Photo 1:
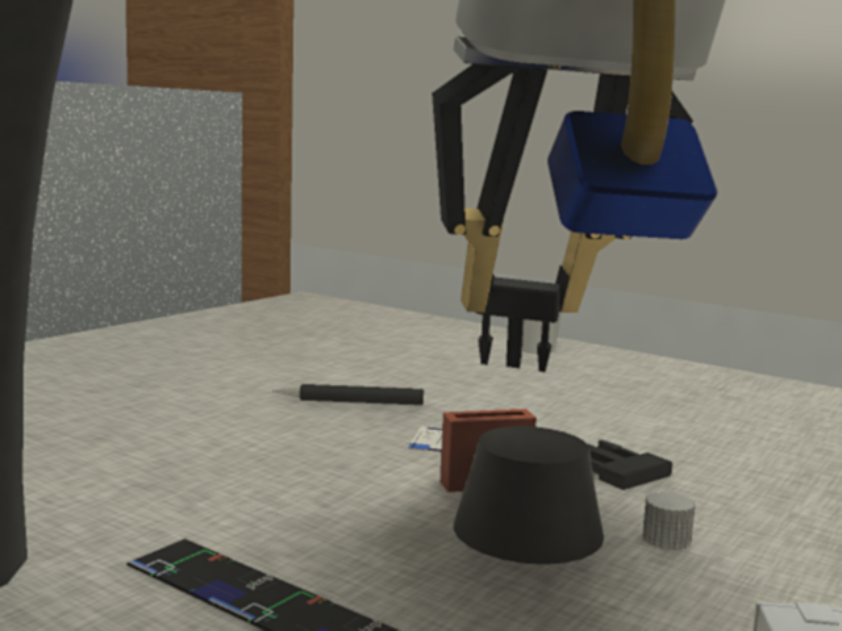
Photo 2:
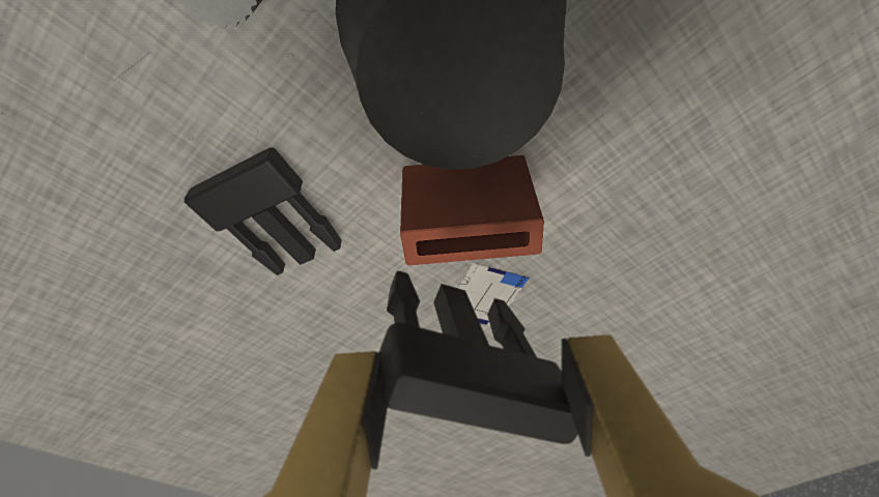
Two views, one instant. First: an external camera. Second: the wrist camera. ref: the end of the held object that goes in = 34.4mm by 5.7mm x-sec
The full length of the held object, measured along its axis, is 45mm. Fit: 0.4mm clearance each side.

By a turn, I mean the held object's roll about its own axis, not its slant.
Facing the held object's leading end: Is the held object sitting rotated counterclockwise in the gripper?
yes

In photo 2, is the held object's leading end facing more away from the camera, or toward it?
away
